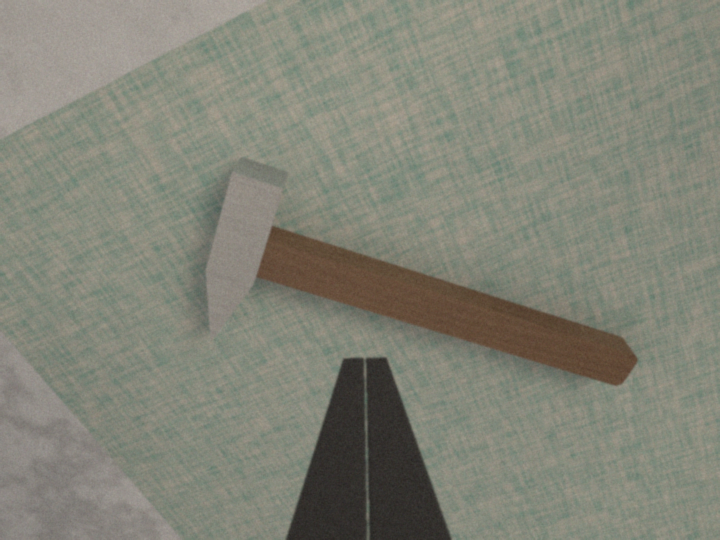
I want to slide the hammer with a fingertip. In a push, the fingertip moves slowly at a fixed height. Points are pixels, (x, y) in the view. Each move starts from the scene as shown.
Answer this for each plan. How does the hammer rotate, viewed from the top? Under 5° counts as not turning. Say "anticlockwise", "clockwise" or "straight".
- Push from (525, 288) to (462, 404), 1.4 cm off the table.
clockwise
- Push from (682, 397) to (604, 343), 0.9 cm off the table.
straight
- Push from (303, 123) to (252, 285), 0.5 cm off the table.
anticlockwise
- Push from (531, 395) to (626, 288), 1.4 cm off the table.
anticlockwise
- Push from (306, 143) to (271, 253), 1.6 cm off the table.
straight
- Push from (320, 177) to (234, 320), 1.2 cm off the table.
clockwise
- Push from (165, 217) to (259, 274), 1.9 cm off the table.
anticlockwise
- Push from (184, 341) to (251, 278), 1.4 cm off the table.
anticlockwise
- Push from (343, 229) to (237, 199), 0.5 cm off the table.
anticlockwise
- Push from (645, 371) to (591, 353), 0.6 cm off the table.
straight
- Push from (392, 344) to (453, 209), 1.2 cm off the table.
anticlockwise
